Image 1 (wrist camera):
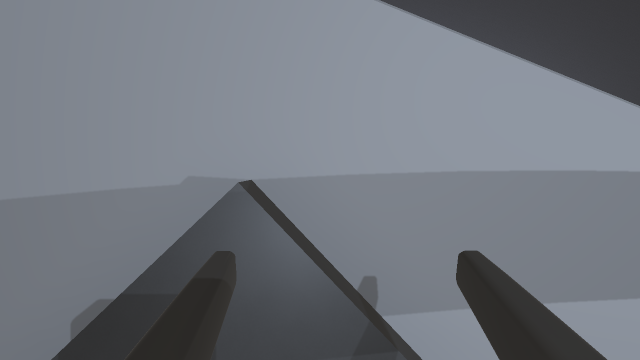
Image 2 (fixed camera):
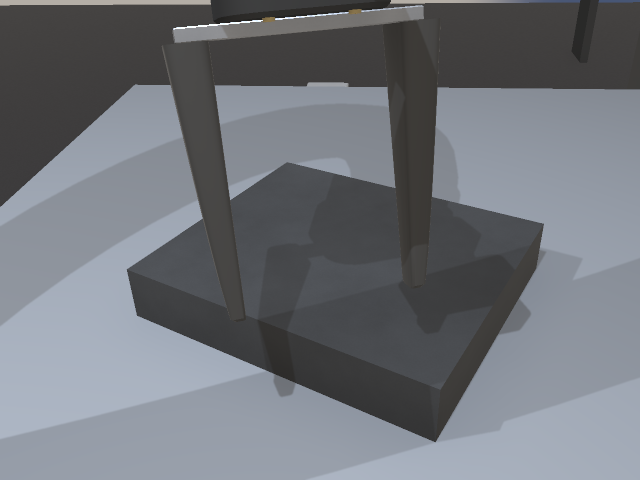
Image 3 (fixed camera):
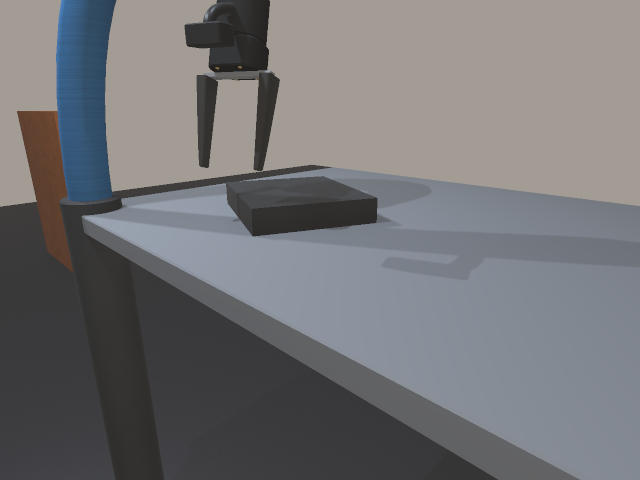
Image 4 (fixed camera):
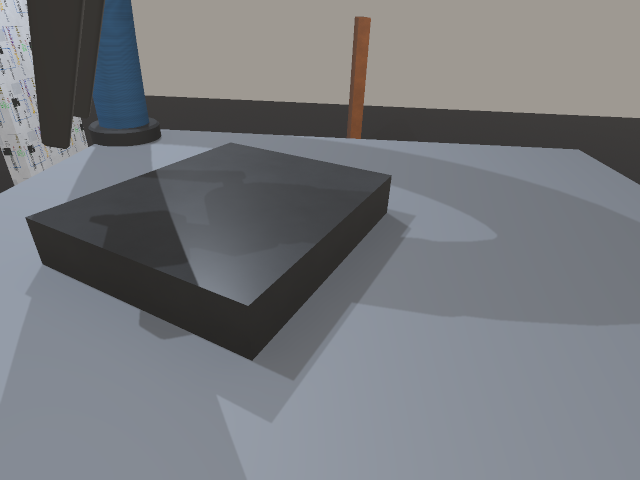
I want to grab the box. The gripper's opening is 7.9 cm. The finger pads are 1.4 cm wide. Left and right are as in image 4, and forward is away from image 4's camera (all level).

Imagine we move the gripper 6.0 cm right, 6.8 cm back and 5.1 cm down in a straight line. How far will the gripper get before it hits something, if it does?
About 8.8 cm
